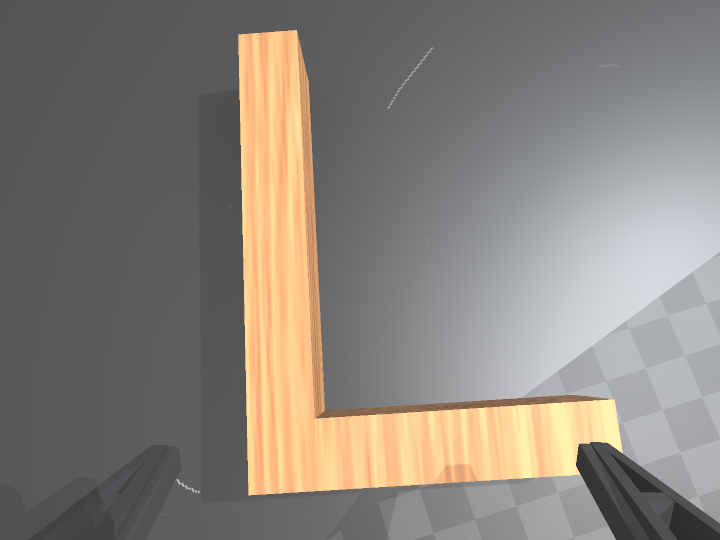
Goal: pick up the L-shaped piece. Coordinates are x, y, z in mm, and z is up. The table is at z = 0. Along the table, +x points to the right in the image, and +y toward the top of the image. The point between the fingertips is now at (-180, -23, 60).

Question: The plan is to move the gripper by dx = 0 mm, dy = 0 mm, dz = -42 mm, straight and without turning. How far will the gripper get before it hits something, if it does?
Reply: About 31 mm

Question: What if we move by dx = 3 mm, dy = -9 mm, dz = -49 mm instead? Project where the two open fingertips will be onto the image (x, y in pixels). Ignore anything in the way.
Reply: (250, 463) and (523, 462)

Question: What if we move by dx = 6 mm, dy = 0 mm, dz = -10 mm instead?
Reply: (226, 448) and (587, 446)

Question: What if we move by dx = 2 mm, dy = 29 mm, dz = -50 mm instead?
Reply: (252, 329) and (512, 326)
